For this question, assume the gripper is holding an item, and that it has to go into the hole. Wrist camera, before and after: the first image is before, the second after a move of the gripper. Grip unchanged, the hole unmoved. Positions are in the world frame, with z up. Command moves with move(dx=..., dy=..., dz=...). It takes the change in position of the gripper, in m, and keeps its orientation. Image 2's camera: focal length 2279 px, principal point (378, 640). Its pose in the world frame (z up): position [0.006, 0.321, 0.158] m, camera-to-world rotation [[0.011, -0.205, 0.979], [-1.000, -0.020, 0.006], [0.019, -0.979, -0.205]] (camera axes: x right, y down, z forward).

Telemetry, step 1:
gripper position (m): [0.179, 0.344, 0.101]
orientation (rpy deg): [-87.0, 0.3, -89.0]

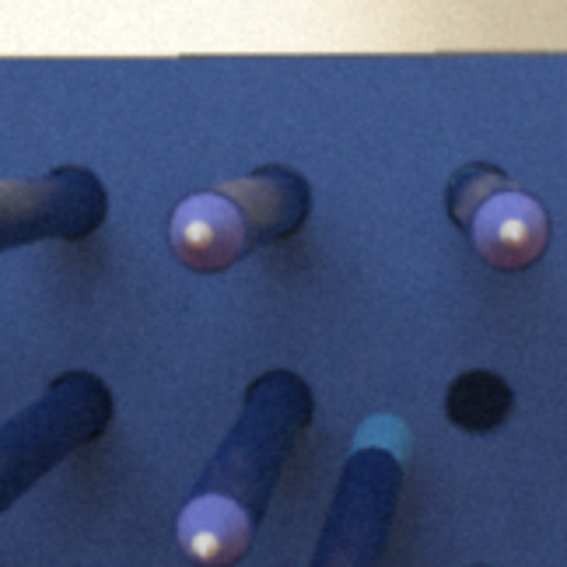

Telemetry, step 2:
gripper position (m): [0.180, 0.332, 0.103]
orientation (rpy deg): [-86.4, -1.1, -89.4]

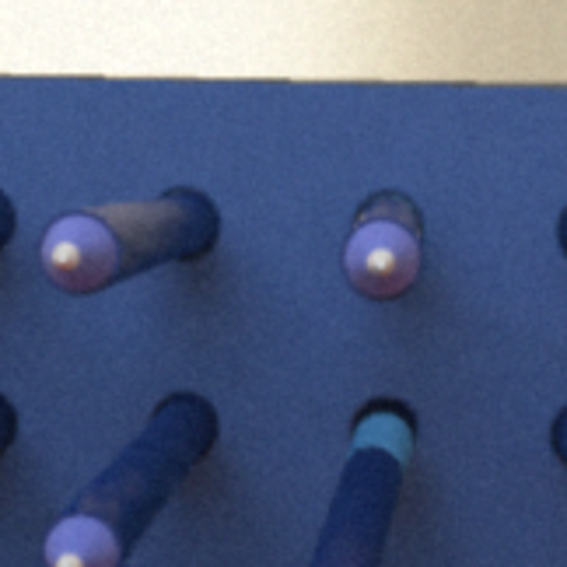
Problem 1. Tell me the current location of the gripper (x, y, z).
[0.180, 0.332, 0.103]

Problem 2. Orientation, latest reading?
[-86.4, -1.1, -89.4]

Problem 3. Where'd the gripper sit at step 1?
[0.179, 0.344, 0.101]
